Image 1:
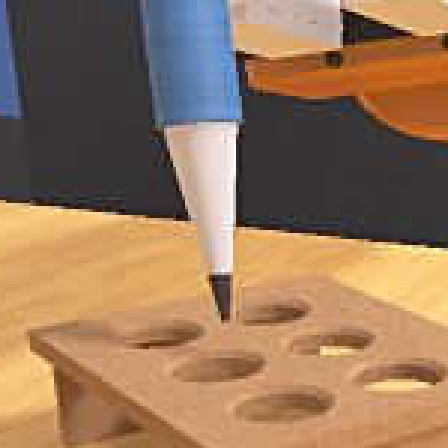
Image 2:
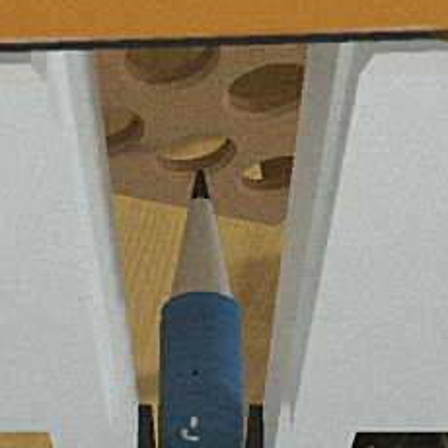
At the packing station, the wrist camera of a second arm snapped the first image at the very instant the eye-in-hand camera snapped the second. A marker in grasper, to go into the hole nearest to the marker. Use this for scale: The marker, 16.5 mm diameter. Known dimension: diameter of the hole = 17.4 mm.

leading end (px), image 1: (225, 321)
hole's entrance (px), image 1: (214, 365)
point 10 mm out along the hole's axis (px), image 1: (210, 317)
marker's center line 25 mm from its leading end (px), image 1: (209, 194)
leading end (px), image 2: (200, 171)
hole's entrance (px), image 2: (194, 157)
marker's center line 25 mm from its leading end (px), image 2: (200, 262)
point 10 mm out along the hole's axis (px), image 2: (200, 195)
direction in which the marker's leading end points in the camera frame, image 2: [0.03, -0.89, 0.45]
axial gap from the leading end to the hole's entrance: 7.4 mm
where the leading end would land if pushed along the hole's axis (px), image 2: (195, 142)
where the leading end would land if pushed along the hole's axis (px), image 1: (228, 356)
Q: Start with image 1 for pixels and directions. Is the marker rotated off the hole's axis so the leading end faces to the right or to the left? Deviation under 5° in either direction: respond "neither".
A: neither
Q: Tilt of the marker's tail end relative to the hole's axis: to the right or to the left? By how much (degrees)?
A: left, 2°
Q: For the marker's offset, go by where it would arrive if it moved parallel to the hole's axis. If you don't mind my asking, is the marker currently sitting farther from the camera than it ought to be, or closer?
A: farther
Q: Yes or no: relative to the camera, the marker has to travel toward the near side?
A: Yes
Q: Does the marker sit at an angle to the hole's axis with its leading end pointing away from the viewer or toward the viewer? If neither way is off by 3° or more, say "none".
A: toward
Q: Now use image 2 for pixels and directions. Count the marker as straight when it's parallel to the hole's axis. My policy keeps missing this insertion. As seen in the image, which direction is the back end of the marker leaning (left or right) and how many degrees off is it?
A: Left, 8 degrees
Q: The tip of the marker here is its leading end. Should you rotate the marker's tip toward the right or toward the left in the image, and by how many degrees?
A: Toward the left, 8°
